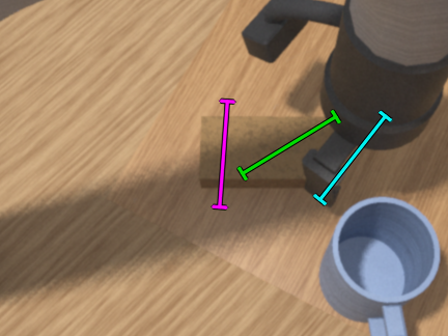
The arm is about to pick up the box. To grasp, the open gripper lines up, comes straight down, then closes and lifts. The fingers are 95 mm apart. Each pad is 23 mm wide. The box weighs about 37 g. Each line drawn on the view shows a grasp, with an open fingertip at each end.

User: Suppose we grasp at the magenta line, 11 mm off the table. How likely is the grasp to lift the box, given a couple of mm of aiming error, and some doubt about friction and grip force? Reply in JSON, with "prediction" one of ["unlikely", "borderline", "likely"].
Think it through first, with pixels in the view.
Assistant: Open fingertips: [219, 207] and [227, 101]
Way in: clear.
The fingers overlap it by 12 mm from their tips.
Width at the pads: 56 mm
Once gripped, the pads press on it head-on.
Weight: about 37 g
Center of mass: [268, 152], 38 mm horizontally from the middle of where it's gripped
The pads can hold that.
Answer: {"prediction": "likely"}
